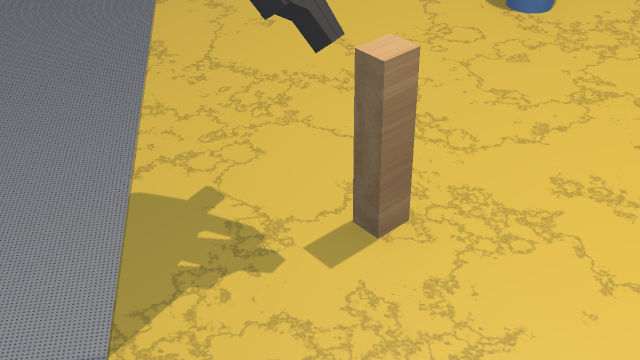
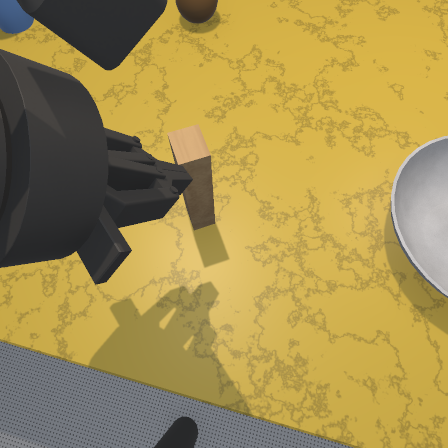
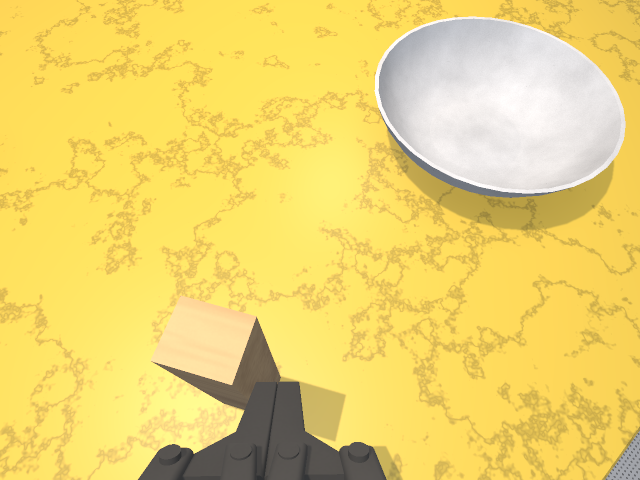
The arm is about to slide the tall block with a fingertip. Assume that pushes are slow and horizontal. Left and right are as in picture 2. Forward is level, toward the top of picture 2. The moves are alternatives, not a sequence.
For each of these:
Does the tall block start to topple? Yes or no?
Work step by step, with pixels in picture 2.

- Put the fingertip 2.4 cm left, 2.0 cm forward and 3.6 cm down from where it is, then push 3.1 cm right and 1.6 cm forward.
Center of mass: [195, 186]
Path: [157, 181] to [197, 164]
The push is 9.6 cm up, and the edge of the base is 1.2 cm past the center of mass.
Tipping takes table friction over about 0.1, and most tables have more.
Answer: Yes

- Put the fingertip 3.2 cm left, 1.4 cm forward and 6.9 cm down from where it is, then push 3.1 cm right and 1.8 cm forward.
Center of mass: [195, 186]
Path: [155, 206] to [192, 188]
The push is 6.3 cm up, and the edge of the base is 1.2 cm past the center of mass.
Tipping takes table friction over about 0.2, and most tables have more.
Answer: Yes
